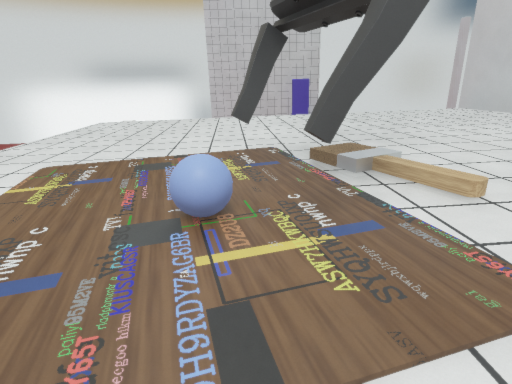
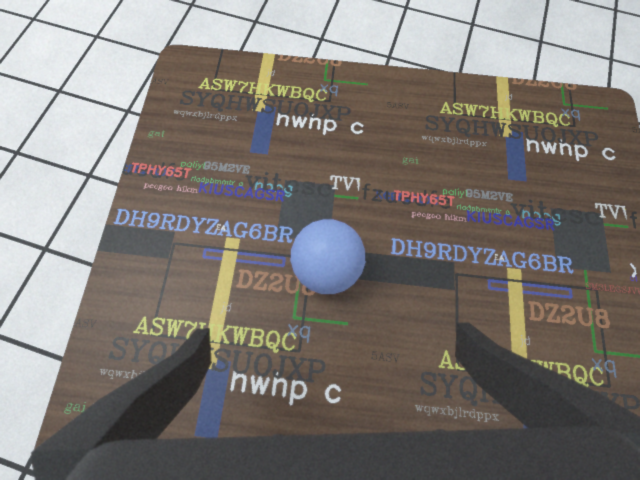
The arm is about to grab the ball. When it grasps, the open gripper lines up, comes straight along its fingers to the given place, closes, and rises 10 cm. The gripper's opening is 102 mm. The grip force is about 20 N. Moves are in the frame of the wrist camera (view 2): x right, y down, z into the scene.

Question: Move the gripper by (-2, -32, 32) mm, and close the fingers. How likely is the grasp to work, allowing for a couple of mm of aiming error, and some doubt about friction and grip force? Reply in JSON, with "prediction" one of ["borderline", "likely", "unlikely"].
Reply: {"prediction": "unlikely"}

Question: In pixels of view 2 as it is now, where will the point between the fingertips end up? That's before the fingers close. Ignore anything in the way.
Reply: (327, 261)

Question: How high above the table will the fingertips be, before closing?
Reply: 34 mm

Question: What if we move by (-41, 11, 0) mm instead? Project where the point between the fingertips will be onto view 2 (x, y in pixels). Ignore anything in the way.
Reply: (235, 368)

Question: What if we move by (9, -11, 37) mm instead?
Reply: (348, 302)

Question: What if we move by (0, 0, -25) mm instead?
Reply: (336, 360)

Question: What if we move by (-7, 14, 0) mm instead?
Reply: (318, 375)

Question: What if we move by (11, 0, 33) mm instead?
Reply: (354, 326)

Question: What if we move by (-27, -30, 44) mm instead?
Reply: (279, 263)

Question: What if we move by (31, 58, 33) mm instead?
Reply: (393, 442)
